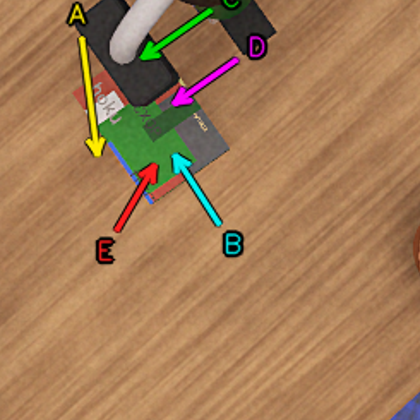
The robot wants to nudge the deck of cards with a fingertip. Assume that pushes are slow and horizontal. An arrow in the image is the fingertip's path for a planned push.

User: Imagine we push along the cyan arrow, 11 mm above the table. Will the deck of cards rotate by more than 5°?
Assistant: No.
